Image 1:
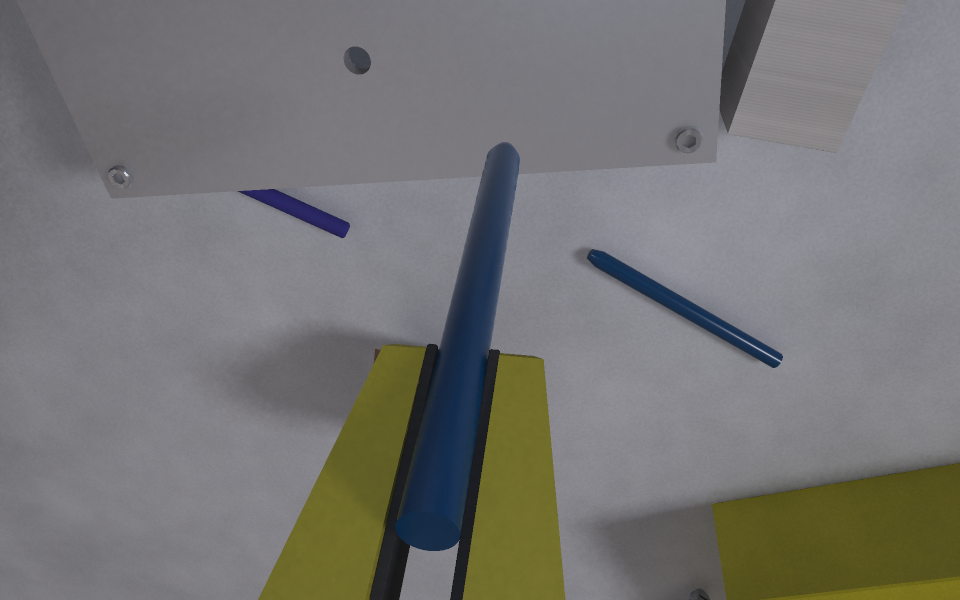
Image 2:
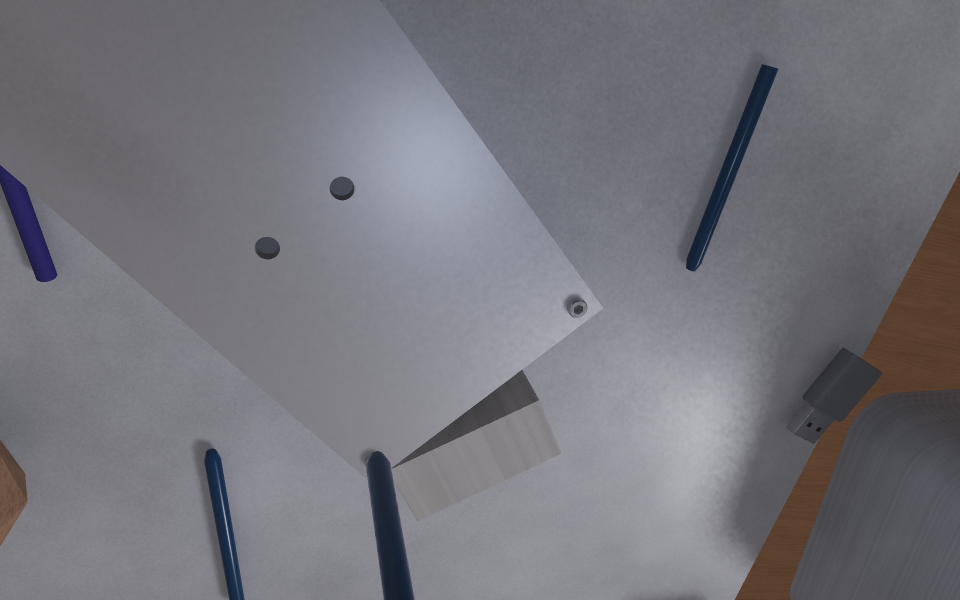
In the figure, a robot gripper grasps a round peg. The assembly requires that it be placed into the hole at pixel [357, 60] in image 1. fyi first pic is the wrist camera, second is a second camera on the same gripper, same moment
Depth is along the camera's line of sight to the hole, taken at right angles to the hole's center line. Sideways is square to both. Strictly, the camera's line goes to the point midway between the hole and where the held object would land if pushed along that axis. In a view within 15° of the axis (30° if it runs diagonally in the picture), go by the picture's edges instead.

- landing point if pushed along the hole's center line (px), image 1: (530, 55)
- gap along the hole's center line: 43 mm
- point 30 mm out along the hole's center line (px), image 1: (305, 119)
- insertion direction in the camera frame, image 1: [0.13, -0.58, 0.80]
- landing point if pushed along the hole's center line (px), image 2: (357, 348)
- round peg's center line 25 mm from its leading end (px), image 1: (484, 250)
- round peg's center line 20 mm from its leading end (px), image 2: (388, 532)
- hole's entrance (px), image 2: (267, 248)
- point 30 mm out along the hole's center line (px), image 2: (263, 305)

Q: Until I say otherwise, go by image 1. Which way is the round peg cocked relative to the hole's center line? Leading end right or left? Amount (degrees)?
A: 2 degrees left
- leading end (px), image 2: (376, 457)

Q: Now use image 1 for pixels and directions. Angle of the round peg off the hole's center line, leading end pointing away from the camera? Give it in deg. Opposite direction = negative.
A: 0

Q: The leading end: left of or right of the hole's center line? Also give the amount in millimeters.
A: 27 mm right

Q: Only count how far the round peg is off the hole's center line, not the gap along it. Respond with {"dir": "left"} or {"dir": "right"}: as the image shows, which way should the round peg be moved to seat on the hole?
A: {"dir": "left"}
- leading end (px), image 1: (505, 151)
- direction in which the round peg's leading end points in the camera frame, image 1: [0.11, -0.60, 0.79]

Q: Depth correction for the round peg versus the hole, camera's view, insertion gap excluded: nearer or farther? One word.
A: farther

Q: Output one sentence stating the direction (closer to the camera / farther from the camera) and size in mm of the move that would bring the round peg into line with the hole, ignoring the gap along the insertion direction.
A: Move it 20 mm farther from the camera.
